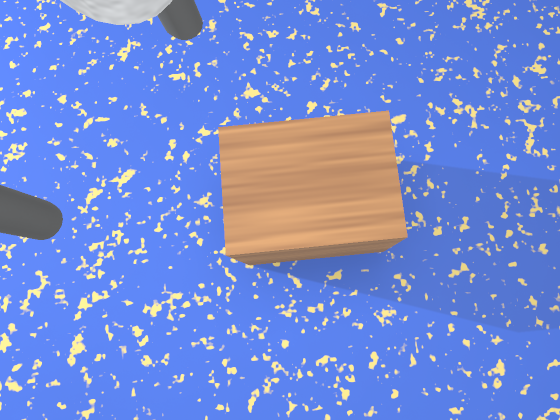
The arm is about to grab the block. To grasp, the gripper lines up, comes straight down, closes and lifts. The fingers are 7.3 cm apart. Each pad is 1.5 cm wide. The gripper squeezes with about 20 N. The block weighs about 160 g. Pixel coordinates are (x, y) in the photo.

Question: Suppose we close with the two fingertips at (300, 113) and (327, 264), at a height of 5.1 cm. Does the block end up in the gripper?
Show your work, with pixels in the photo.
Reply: Way in: clear.
The fingers overlap it by 0.8 cm from their tips.
Width at the pads: 5.8 cm
Once gripped, the pads press on it about 5° from head-on.
Weight: about 160 g
Center of mass: (311, 197), 0.1 cm horizontally from the middle of where it's gripped
The pads can hold that.
Answer: Yes.
